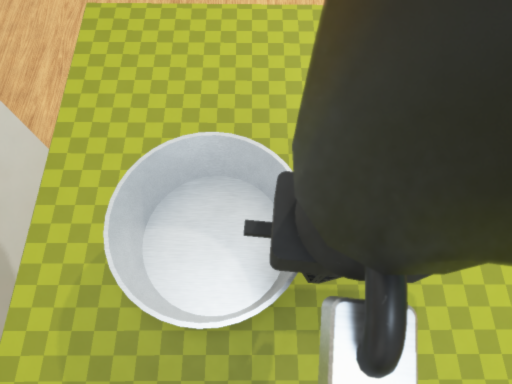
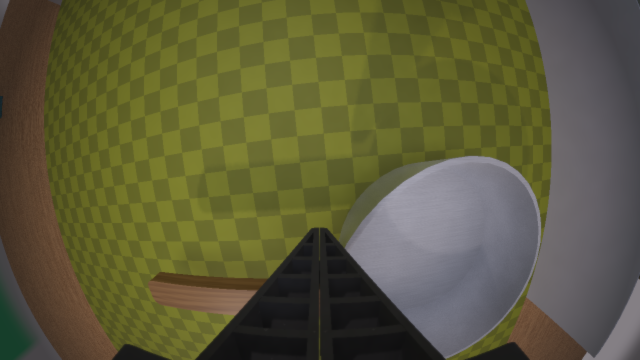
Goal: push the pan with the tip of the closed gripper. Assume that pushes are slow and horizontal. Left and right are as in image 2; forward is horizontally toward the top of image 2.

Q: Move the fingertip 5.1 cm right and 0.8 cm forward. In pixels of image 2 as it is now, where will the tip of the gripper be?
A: (407, 227)

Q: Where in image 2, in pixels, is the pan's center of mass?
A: (423, 259)

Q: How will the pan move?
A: It slides, and turns clockwise by about 15° (seen from above).

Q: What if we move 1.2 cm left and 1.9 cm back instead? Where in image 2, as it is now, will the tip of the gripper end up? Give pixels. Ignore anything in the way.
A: (299, 270)

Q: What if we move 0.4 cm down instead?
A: (319, 239)
